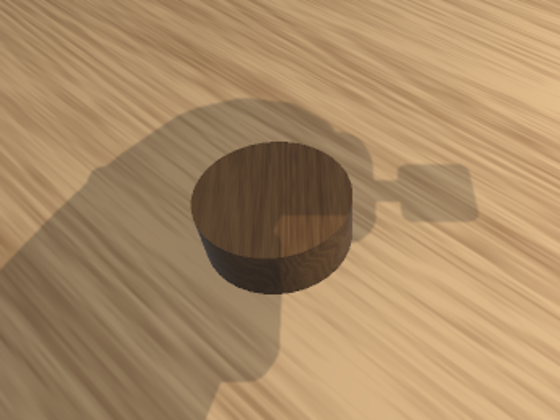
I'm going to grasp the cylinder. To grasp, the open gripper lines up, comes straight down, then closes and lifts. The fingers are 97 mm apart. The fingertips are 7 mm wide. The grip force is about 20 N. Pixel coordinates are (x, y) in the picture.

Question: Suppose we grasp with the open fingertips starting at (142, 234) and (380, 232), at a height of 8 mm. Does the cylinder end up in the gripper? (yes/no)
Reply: yes
